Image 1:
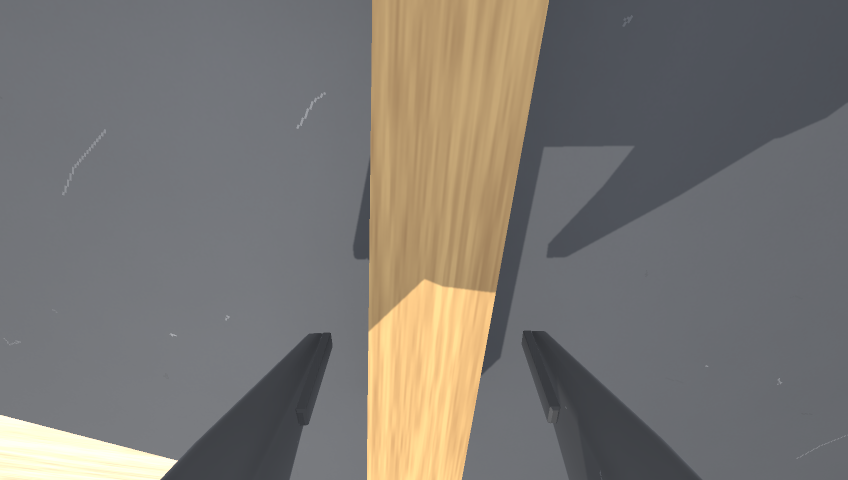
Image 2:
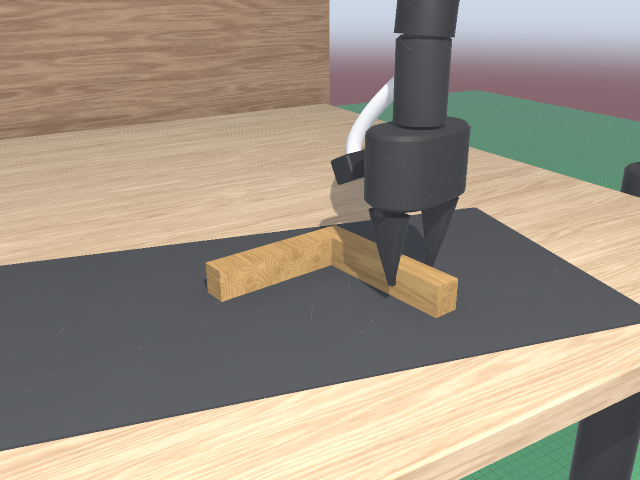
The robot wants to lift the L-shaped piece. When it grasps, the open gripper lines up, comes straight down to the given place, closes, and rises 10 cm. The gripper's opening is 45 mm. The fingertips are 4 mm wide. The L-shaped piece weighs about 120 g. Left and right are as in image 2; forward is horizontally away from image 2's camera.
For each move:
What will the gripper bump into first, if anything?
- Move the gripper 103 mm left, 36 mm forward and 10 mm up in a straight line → The L-shaped piece
